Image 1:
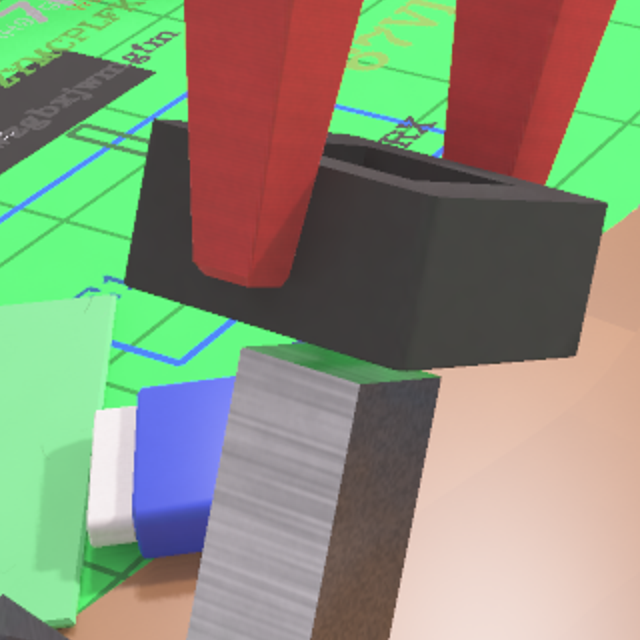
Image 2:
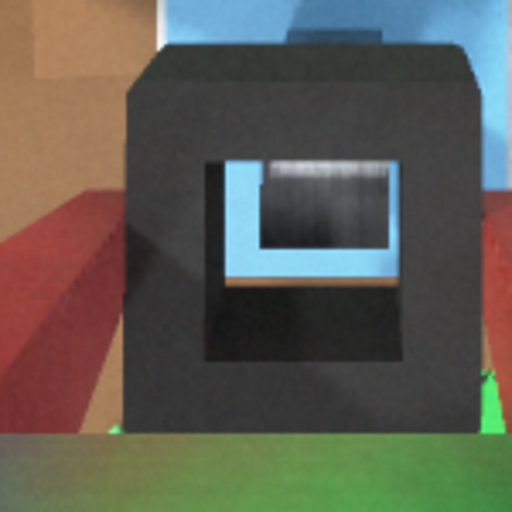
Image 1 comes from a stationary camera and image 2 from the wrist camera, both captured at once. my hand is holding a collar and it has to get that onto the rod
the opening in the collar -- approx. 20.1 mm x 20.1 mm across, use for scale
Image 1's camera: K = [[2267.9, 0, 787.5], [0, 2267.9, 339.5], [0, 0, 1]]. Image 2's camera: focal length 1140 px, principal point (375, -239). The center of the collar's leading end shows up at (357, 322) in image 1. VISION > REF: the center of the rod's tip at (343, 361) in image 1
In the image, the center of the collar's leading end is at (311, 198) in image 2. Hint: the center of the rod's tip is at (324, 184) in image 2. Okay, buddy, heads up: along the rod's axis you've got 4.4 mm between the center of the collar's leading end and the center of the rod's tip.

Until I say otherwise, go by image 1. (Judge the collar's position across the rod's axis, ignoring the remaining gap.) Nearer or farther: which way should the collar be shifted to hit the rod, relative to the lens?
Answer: Nearer
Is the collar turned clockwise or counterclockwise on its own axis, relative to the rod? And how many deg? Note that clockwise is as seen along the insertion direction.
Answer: 0 degrees
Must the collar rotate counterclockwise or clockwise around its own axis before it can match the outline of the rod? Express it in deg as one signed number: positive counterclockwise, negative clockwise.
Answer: 0
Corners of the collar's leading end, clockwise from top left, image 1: (115, 284), (322, 279), (582, 357), (401, 373)
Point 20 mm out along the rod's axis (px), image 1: (378, 181)
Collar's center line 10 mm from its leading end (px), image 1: (375, 232)
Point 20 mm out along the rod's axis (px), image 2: (318, 252)
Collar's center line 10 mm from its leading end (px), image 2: (307, 231)
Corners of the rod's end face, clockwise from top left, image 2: (260, 119), (389, 120), (388, 249), (259, 249)
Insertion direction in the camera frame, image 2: [-0.01, 0.02, 1.00]
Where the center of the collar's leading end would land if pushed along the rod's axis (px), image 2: (313, 185)
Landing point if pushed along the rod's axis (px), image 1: (350, 361)
